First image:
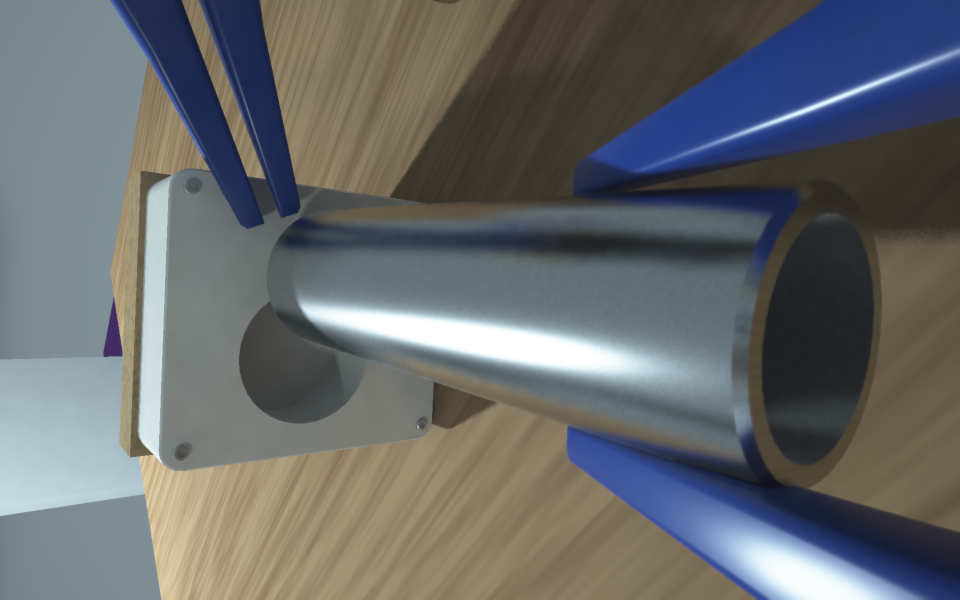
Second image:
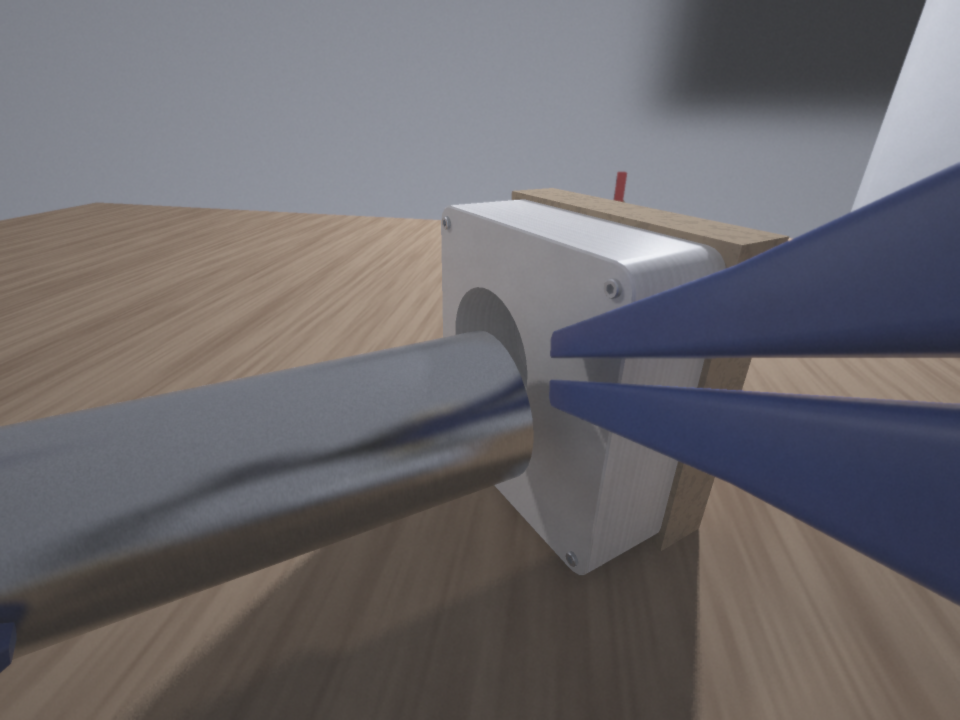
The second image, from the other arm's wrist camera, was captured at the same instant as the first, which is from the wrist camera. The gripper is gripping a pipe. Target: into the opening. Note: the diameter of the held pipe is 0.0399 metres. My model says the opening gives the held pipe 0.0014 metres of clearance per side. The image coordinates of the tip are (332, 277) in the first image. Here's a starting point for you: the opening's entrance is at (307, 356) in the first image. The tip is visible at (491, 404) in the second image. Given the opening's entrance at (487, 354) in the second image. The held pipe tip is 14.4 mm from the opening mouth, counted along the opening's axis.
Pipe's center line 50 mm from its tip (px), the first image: (426, 289)
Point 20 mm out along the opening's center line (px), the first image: (336, 363)
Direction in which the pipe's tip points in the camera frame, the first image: [-0.63, -0.08, 0.78]
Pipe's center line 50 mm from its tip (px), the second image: (294, 459)
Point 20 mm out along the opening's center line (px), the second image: (430, 368)
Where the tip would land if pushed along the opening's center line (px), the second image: (534, 390)
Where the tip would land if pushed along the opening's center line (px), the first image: (312, 277)

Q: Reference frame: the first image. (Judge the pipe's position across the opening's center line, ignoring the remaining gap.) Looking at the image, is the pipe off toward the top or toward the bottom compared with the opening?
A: It's off toward the top of the image.

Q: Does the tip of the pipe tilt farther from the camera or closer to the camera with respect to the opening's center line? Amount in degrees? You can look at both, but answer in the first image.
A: 0 deg

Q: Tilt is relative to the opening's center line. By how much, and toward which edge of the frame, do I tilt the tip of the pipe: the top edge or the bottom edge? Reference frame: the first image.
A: 3° toward the bottom edge
